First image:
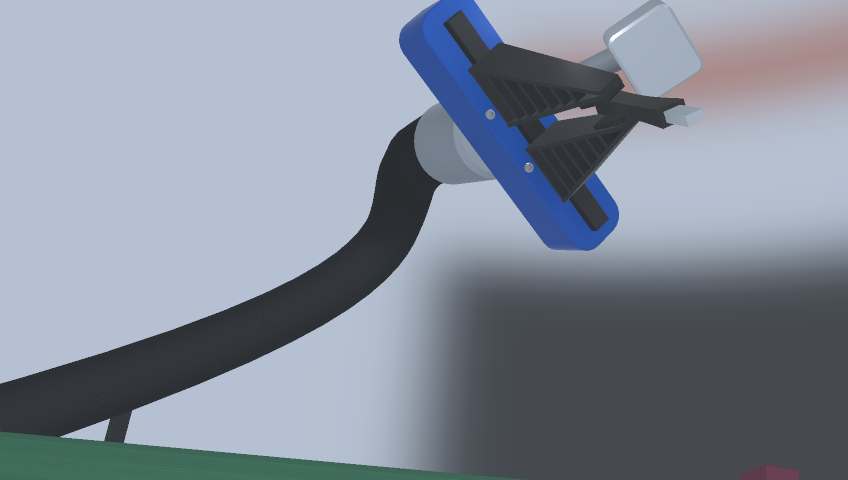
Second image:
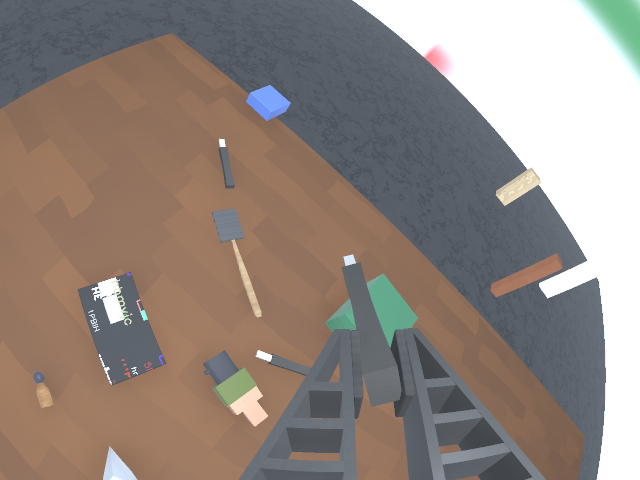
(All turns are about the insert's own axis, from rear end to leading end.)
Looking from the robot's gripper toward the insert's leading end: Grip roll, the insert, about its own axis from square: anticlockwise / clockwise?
anticlockwise
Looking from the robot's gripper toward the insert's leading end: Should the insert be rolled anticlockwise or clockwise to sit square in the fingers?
clockwise
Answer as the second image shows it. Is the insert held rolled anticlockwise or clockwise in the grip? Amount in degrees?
anticlockwise, 15 degrees
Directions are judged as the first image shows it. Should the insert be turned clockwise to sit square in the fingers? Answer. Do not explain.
no
